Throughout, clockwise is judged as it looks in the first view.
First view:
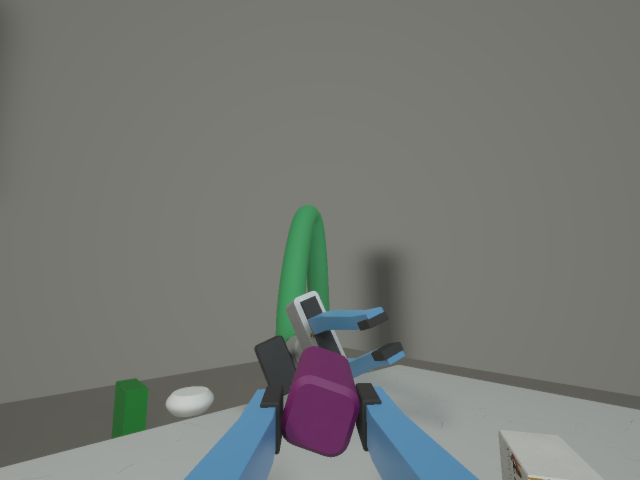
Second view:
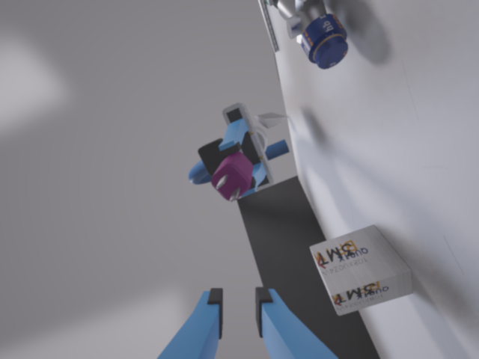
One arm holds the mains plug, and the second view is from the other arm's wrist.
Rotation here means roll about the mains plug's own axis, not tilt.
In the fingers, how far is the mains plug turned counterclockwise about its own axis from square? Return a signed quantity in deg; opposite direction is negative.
-19
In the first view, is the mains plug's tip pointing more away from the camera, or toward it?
away
